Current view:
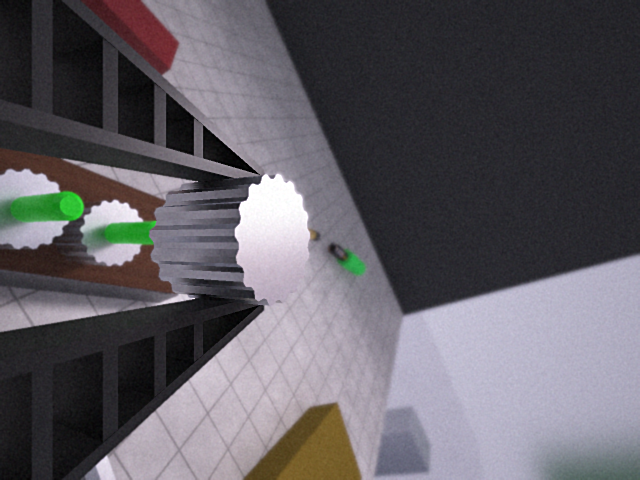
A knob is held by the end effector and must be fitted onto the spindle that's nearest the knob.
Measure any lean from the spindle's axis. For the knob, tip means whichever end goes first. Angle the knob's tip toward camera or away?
away

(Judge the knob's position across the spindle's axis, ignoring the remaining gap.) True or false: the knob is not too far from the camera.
False

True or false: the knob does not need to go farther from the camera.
True

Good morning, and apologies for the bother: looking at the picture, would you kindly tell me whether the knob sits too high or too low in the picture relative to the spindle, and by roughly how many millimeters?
Too low, by 9.1 mm

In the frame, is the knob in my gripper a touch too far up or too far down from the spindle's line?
down
